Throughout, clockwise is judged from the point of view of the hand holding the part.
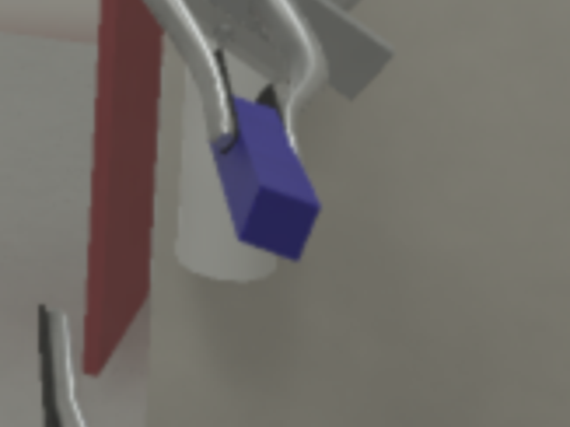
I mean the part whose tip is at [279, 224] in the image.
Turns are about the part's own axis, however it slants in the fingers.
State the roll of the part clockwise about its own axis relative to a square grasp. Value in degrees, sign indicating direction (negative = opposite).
17
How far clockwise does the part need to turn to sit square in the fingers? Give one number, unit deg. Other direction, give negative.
-17
